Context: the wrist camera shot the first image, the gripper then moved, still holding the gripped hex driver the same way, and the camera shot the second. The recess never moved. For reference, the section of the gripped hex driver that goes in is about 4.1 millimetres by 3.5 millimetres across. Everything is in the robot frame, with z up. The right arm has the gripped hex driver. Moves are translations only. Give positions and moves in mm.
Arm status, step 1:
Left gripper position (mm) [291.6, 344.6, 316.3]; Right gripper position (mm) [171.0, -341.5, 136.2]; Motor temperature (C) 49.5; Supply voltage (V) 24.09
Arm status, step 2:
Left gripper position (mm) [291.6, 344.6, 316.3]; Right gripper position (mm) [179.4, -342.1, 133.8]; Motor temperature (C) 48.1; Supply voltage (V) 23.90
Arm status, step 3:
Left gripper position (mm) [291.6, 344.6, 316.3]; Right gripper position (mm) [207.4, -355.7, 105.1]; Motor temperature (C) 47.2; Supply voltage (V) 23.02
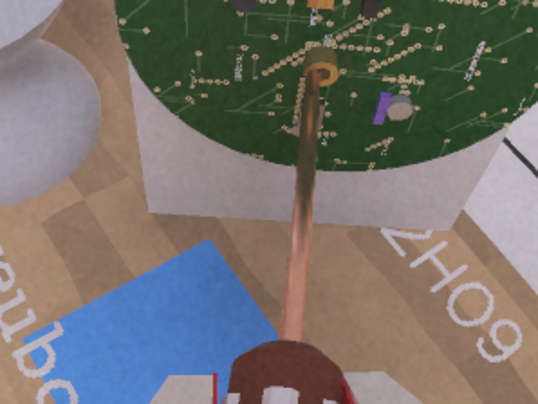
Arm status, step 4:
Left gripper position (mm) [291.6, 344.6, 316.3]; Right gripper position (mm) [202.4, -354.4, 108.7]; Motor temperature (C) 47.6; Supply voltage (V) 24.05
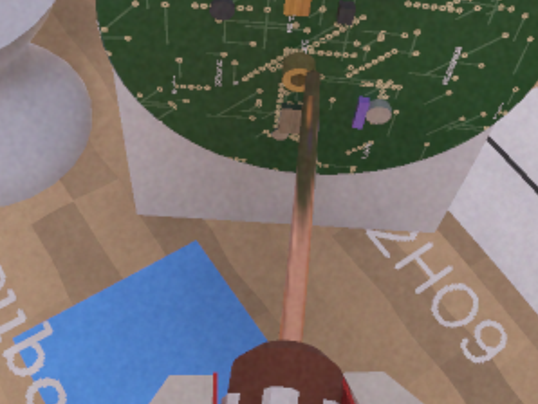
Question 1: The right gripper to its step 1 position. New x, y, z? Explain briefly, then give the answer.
Now at [202.4, -354.4, 108.7]
Move by [-31.4, 12.9, 27.5]
x: 202.4 - 31.4 = 171.0
y: -354.4 + 12.9 = -341.5
z: 108.7 + 27.5 = 136.2
Final answer: [171.0, -341.5, 136.2]
